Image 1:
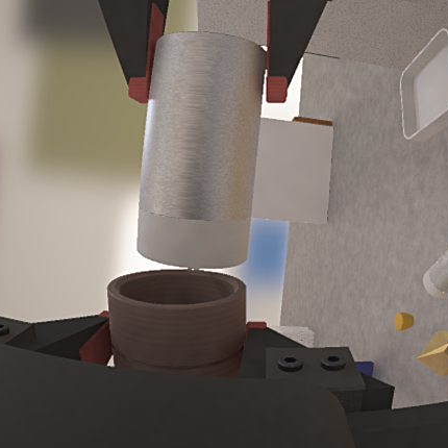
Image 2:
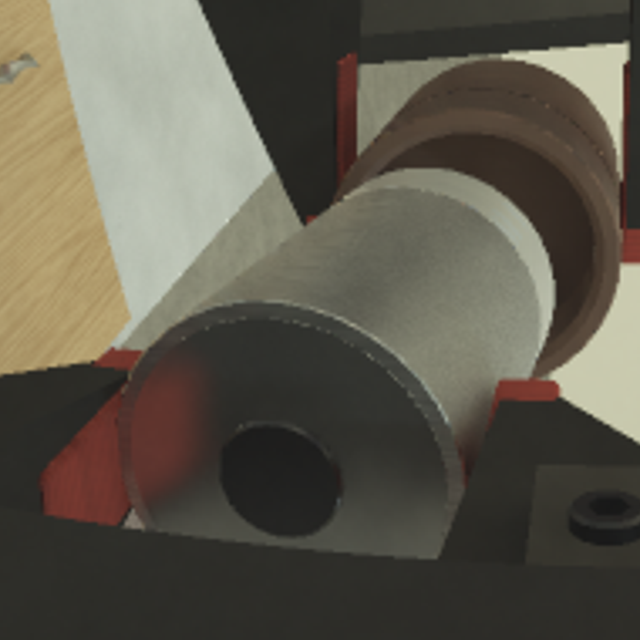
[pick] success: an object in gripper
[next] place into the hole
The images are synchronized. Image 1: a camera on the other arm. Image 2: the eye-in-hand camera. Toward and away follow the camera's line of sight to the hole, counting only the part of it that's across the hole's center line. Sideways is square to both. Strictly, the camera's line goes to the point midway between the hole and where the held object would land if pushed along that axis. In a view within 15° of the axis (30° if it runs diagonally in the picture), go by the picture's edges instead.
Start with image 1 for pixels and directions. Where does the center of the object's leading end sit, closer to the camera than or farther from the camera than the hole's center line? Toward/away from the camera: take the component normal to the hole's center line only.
Farther

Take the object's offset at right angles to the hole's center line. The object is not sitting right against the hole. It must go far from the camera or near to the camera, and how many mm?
Near to the camera, by 0.9 mm.

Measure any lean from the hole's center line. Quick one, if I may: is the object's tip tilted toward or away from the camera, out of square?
Away

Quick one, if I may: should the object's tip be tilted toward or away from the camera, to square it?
Toward

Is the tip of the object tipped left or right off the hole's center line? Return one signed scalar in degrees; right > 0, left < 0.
-4

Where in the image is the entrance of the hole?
[176, 284]

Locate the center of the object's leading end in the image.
[191, 253]

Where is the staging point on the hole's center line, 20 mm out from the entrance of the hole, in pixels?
[175, 218]

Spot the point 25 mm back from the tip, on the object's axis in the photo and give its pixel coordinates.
[198, 169]

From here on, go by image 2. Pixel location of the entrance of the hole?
[471, 255]

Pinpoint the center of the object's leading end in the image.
[431, 288]

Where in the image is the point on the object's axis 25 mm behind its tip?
[383, 348]

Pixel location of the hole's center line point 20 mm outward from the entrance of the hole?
[454, 302]

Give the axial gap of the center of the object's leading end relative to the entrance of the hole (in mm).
9.4

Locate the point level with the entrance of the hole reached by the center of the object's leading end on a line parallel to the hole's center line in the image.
[440, 266]

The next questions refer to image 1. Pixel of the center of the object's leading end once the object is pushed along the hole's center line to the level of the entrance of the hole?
[192, 283]

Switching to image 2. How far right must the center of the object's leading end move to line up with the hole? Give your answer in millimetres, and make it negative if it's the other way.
3.5

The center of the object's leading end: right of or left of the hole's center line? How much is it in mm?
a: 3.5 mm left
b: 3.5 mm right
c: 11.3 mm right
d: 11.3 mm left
a
